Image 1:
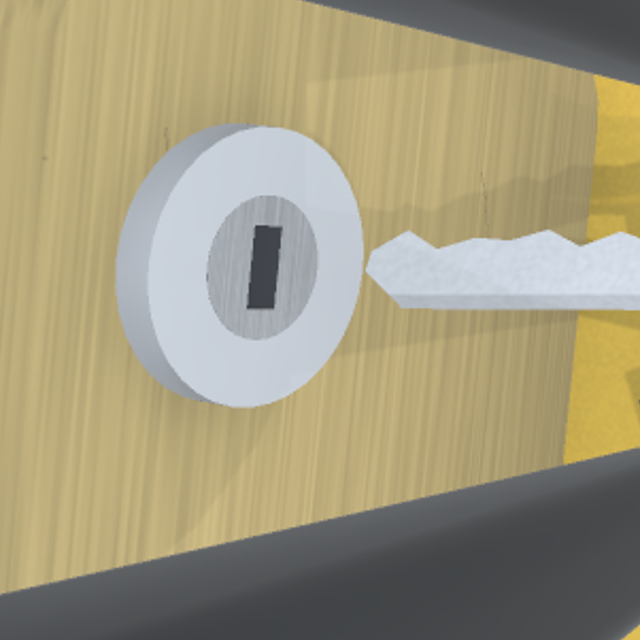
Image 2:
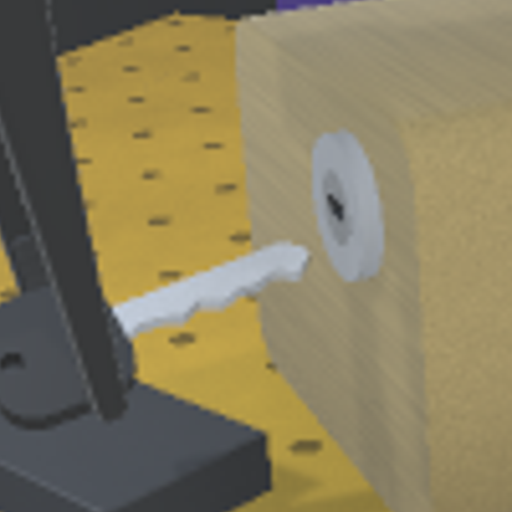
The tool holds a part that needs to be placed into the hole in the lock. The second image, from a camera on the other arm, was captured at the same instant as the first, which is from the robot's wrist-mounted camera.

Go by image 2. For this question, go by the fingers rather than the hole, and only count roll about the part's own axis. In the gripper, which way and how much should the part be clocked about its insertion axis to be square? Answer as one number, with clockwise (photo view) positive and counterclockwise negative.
-30°
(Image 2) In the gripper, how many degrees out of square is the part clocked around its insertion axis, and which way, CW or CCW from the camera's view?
30° CW
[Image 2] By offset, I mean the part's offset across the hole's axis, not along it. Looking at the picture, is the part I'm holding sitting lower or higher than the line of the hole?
lower
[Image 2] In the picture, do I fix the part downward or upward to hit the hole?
Fix it upward in the picture.
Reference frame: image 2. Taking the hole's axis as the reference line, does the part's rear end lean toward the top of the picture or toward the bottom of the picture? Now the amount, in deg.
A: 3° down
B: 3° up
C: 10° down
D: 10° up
C
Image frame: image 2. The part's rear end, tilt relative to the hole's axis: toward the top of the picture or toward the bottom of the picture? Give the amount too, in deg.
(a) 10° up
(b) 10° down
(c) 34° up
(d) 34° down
b
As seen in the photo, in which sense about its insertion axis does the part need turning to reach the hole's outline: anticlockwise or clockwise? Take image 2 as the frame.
anticlockwise
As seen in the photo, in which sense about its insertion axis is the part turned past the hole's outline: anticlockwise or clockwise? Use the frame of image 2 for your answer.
clockwise
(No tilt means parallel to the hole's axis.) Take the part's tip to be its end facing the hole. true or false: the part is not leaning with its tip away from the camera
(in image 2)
false
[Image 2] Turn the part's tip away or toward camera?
toward
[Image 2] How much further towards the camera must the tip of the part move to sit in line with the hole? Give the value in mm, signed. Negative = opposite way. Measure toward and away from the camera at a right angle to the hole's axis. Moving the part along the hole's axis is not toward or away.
2
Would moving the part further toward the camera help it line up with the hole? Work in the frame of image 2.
Yes
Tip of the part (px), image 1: (375, 268)
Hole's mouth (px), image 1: (264, 267)
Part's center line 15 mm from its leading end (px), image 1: (527, 268)
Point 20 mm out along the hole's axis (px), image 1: (450, 294)
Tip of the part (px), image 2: (305, 255)
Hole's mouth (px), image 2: (336, 208)
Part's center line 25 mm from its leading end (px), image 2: (168, 309)
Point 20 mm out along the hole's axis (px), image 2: (220, 230)
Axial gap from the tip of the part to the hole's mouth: 6 mm
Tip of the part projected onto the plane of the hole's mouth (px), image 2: (340, 248)
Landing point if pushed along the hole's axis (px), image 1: (322, 260)
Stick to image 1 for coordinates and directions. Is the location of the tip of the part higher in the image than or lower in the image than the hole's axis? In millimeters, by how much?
Higher, 1 mm
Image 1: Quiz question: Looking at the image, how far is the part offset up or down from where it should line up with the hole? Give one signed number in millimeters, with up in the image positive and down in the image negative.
+1 mm
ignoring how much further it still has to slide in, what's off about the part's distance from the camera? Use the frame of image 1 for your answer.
it's too far
